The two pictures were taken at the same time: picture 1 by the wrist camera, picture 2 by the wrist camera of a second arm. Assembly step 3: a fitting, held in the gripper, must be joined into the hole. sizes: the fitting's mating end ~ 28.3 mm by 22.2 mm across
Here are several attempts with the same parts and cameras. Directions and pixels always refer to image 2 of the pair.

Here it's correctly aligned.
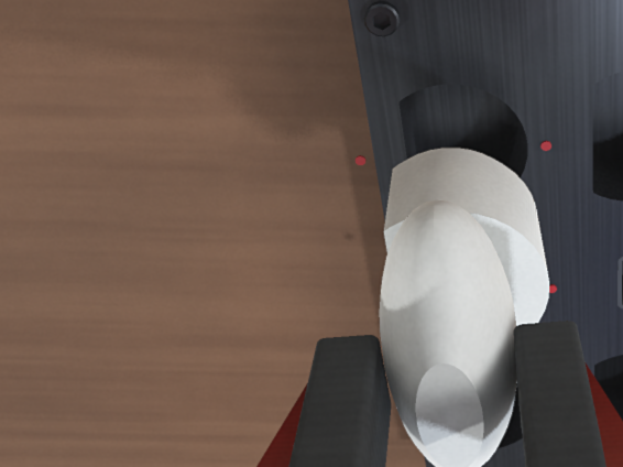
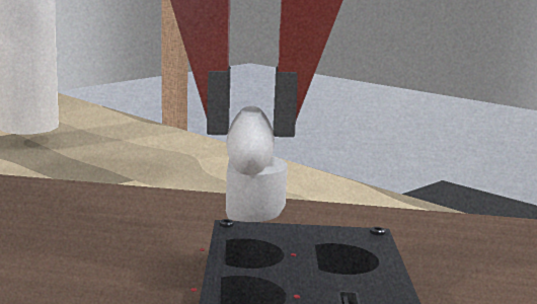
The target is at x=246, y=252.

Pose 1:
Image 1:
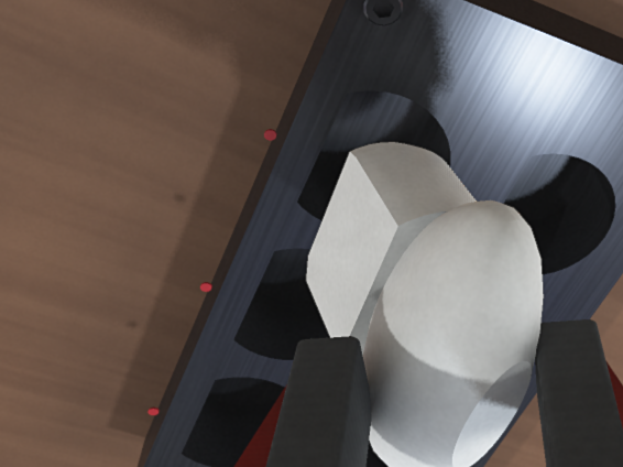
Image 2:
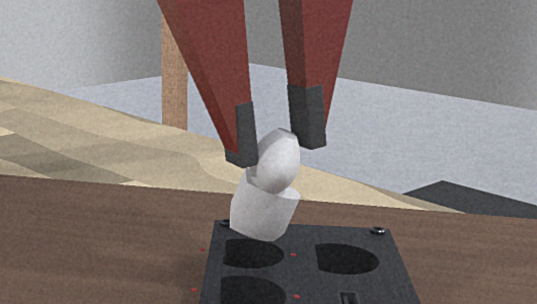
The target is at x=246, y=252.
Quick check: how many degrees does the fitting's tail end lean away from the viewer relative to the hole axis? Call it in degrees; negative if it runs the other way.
+4

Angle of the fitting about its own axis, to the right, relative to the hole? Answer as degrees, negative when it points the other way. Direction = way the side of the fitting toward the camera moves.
+2

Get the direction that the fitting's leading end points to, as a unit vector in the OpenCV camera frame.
[-0.34, 0.90, 0.27]

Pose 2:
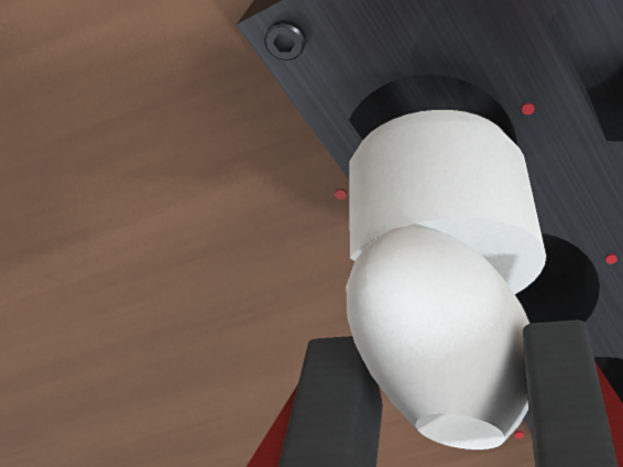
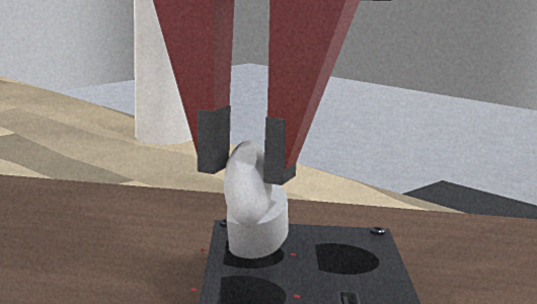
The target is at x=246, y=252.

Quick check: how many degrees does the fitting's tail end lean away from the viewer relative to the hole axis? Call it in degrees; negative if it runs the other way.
-21

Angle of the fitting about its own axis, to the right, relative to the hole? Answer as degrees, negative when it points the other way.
0

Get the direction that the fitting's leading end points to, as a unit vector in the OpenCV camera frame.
[0.15, 0.79, 0.60]

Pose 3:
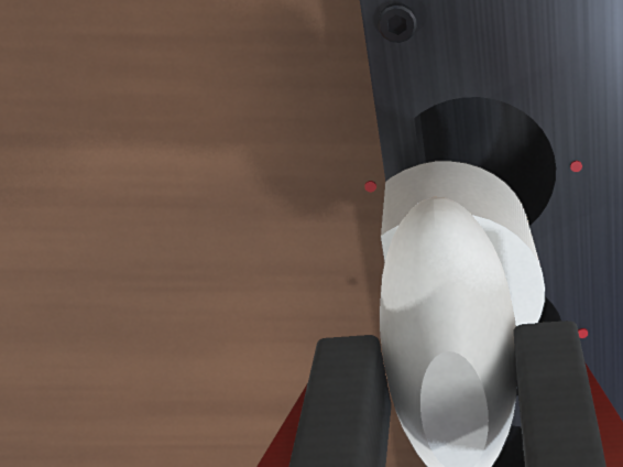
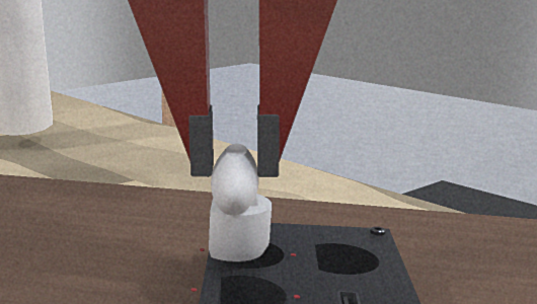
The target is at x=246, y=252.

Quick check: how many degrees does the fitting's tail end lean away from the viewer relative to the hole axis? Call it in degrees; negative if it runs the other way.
0

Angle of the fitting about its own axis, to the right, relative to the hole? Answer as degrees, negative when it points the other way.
0

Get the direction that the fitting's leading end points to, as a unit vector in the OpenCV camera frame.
[-0.01, 0.95, 0.30]

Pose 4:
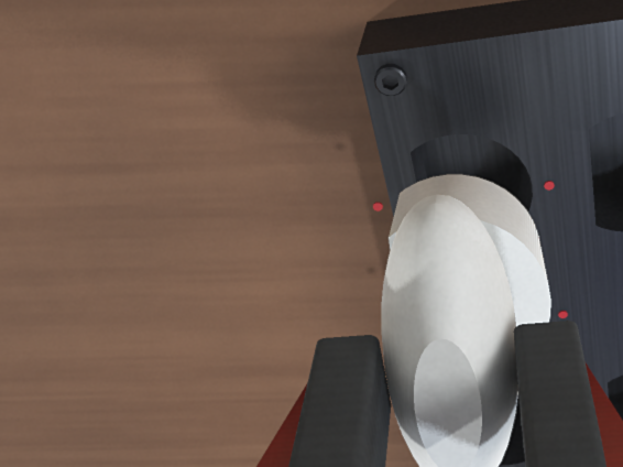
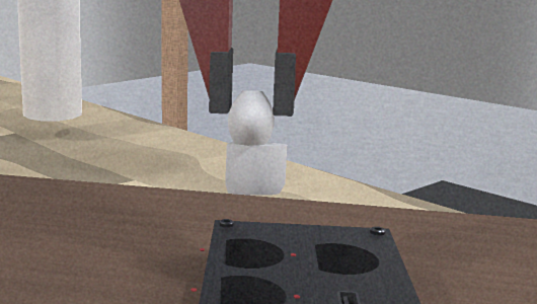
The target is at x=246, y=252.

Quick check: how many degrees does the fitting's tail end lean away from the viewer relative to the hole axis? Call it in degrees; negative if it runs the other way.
+12

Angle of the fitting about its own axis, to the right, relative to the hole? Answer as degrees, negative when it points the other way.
-3

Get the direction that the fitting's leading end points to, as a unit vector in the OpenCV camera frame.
[-0.03, 1.00, 0.09]

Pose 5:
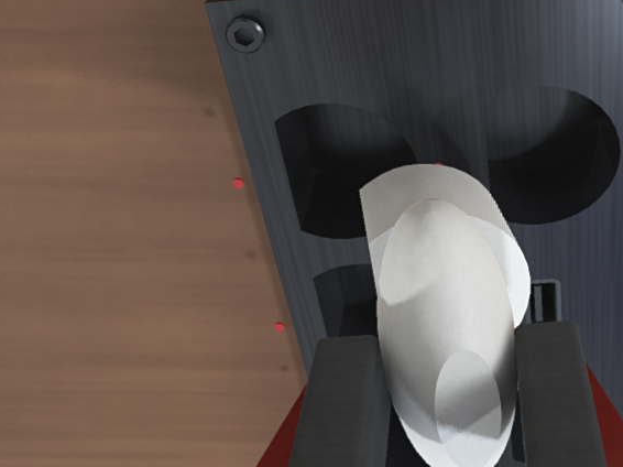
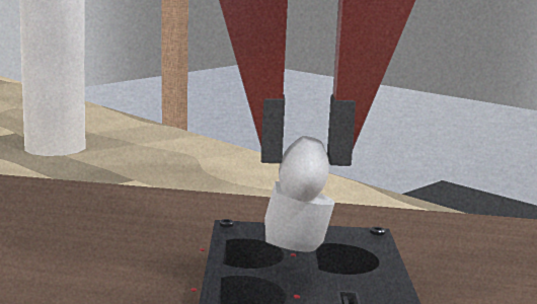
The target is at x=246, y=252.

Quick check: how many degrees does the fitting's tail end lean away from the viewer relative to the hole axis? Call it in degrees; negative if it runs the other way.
+7

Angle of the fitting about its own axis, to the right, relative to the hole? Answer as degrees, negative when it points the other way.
0

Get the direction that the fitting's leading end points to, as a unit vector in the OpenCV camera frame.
[-0.22, 0.95, 0.21]
